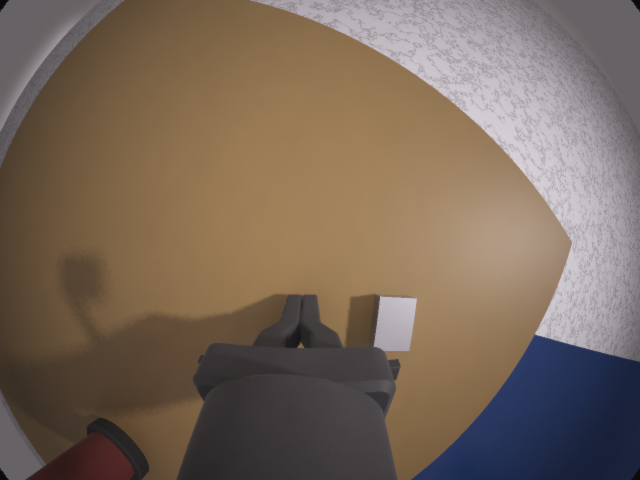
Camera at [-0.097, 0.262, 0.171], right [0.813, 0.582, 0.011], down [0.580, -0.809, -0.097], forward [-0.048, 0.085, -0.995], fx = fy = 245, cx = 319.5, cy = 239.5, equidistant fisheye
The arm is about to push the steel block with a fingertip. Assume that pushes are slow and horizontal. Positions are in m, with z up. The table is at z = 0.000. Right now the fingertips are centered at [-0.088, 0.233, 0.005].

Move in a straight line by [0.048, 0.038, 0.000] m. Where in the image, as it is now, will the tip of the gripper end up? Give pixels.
[391, 300]

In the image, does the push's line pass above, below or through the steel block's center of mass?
Above it

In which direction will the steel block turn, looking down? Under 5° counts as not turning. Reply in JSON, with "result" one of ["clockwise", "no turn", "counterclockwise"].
{"result": "clockwise"}
